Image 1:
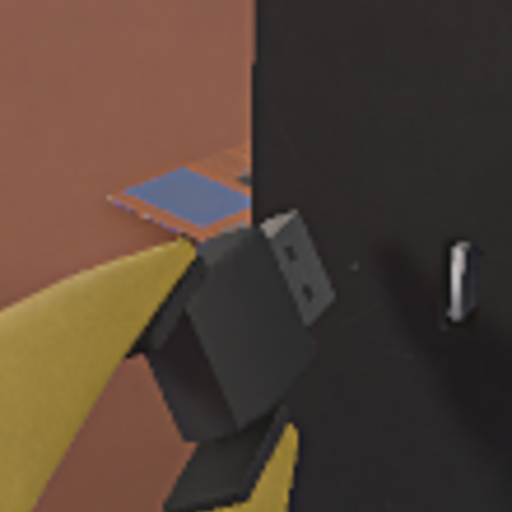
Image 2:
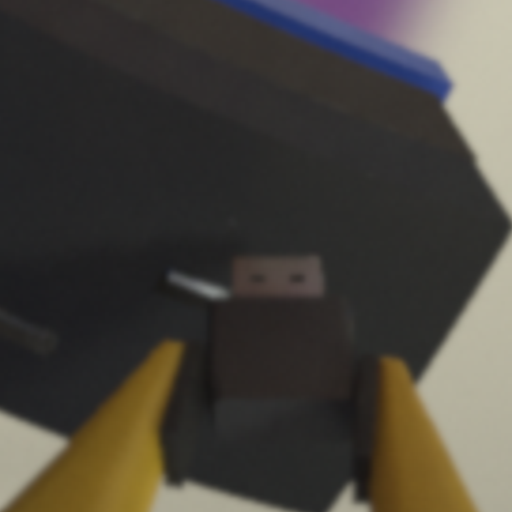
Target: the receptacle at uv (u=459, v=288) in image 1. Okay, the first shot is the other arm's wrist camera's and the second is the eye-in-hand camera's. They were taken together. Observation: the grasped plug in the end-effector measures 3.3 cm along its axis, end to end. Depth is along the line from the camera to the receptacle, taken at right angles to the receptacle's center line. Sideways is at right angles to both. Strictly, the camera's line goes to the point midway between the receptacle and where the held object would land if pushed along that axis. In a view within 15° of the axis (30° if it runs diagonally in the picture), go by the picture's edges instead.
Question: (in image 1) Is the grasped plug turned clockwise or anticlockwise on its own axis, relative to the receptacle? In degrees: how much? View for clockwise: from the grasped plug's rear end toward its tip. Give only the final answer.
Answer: anticlockwise, 27°
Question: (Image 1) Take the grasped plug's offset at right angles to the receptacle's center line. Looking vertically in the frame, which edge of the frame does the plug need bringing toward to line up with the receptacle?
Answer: The bottom edge
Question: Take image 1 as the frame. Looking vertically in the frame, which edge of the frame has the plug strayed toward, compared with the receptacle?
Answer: The top edge
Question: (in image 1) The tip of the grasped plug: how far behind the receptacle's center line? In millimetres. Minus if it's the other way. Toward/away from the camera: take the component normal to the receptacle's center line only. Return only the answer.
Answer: 6.8
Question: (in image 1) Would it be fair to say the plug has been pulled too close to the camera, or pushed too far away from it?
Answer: pushed
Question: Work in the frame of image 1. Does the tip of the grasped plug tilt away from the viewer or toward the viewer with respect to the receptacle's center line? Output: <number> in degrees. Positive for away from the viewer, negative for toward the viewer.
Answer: 5
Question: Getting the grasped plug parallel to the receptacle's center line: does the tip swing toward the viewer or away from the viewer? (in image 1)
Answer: toward
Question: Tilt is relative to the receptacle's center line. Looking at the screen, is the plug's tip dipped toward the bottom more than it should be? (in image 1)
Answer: No
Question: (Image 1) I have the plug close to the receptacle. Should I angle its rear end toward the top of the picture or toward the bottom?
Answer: Top
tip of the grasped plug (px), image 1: [302, 258]
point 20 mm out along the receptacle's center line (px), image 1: [382, 353]
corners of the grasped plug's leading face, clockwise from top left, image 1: [268, 218], [298, 209], [337, 297], [306, 305]
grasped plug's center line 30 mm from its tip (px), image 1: [196, 363]
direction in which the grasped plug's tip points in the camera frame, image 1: [0.41, -0.36, 0.83]
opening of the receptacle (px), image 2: [196, 293]
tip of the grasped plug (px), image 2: [276, 268]
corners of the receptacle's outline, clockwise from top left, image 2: [164, 266], [241, 296], [226, 319], [151, 290]
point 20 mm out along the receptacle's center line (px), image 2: [197, 363]
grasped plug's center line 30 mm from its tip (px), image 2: [284, 405]
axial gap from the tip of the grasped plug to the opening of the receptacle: 12.1 mm
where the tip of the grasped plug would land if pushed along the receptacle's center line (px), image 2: [270, 230]
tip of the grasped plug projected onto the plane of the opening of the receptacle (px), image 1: [351, 221]
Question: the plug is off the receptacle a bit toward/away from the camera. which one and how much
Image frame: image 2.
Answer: toward, 11.2 mm
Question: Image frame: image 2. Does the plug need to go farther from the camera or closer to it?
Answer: Farther from the camera, by 11.2 mm.
